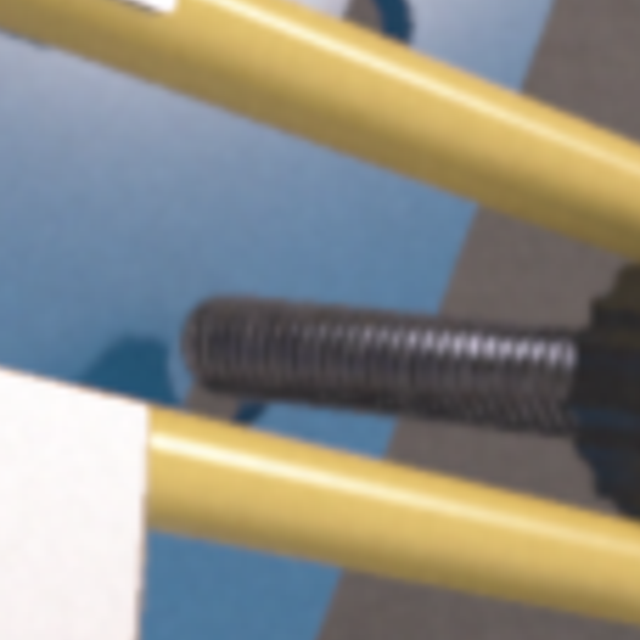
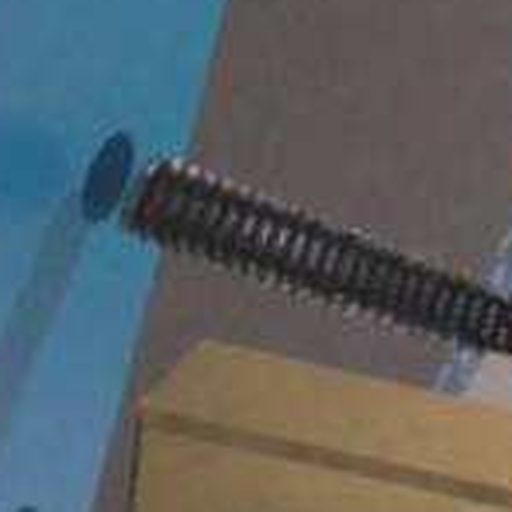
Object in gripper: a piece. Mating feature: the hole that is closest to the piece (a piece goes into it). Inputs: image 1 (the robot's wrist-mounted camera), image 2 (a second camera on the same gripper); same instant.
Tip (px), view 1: (223,345)
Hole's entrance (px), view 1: (222,374)
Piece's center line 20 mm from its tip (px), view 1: (402,365)
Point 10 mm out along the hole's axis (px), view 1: (303,358)
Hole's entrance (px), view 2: (108,177)
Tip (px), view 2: (140,192)
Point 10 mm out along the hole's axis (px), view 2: (216,203)
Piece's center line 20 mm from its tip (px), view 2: (354,272)
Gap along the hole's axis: 4.4 mm
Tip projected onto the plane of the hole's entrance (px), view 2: (92,180)
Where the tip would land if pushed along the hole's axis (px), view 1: (188,352)

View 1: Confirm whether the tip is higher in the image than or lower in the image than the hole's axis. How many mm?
Higher, 2.1 mm

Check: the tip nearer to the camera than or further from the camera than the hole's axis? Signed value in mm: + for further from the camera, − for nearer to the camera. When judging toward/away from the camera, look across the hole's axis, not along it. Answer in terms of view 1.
-2.3

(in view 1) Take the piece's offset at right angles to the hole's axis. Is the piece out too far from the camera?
No

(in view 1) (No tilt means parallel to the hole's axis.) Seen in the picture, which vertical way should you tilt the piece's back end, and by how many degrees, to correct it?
Up, 11°

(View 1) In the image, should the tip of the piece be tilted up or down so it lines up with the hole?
down

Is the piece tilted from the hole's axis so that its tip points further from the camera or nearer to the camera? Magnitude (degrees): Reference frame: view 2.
Nearer, 8°

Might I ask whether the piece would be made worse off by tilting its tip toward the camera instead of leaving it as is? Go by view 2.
Yes
